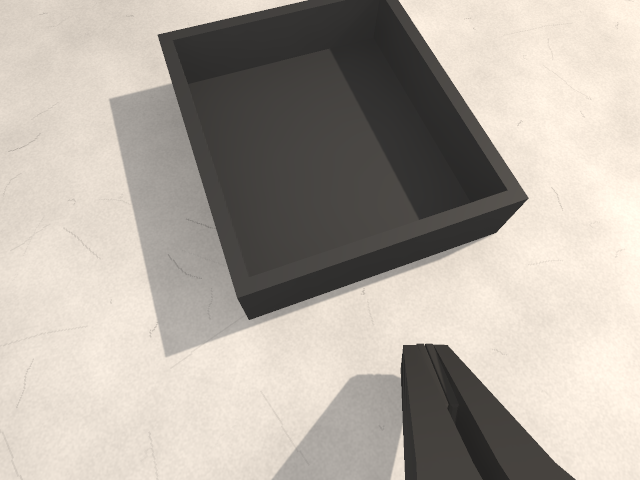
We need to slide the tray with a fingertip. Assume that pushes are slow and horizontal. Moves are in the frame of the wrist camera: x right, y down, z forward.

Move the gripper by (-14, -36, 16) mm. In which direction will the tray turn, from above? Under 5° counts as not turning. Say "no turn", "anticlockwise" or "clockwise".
no turn
